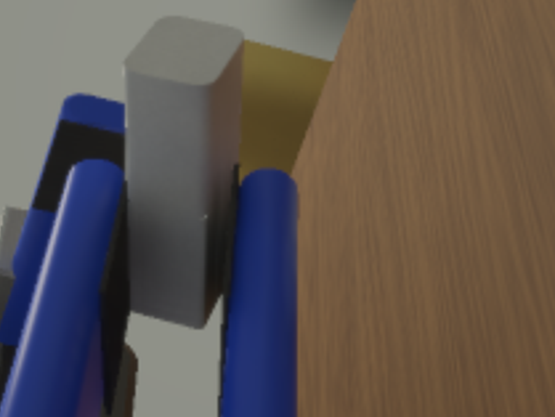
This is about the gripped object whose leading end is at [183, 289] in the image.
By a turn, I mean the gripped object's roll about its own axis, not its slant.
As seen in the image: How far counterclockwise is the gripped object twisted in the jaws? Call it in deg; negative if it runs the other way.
-16
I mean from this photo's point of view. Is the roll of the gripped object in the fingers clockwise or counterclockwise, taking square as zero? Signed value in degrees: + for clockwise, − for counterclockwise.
16
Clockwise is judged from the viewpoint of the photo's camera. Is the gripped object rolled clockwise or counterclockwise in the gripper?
Clockwise
